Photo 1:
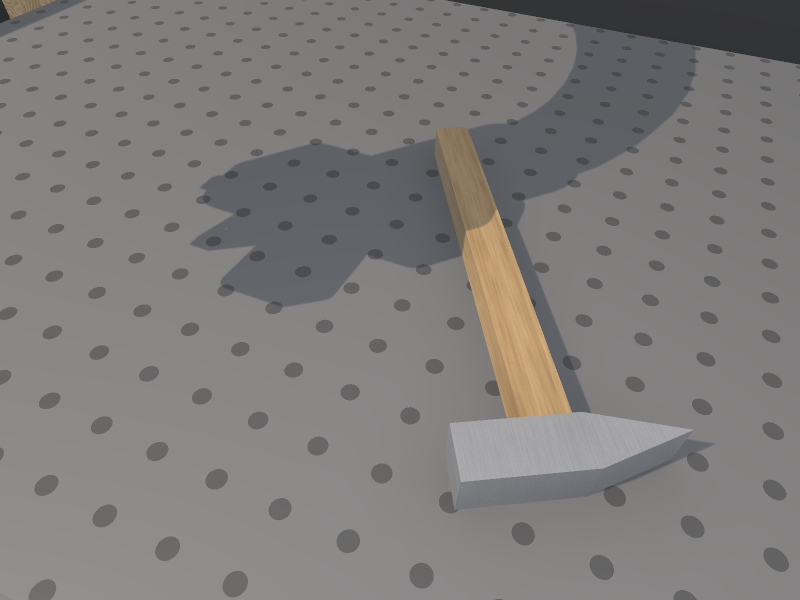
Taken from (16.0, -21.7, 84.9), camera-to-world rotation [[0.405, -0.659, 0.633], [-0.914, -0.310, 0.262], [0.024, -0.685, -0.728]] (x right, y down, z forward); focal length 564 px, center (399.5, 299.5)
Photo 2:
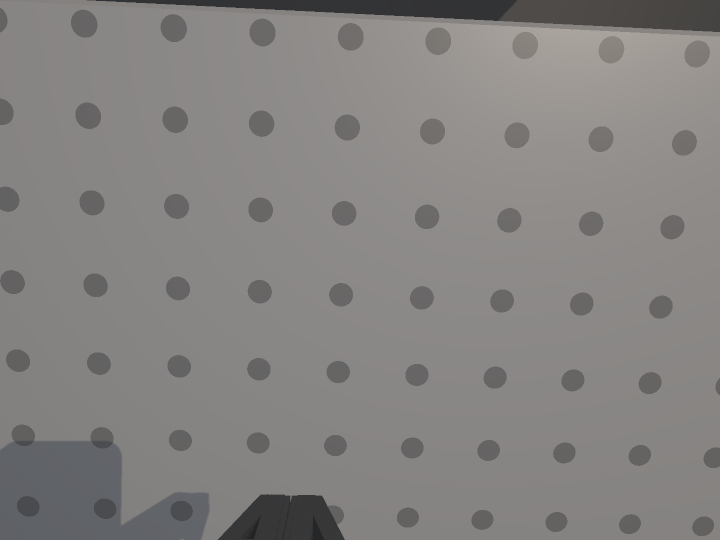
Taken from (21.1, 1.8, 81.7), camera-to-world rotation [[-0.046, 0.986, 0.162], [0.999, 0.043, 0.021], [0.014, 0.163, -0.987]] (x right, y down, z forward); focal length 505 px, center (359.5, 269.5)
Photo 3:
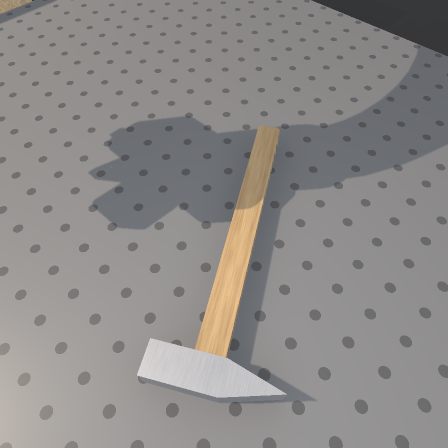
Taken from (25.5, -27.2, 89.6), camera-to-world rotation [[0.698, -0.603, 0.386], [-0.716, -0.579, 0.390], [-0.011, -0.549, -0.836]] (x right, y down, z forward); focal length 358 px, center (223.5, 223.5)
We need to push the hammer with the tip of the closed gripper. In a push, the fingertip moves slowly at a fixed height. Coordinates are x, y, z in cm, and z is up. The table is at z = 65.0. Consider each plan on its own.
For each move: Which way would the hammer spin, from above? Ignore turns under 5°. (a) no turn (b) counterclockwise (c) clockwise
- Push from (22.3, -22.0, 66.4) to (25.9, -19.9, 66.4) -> c
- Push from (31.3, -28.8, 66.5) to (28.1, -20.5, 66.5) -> a
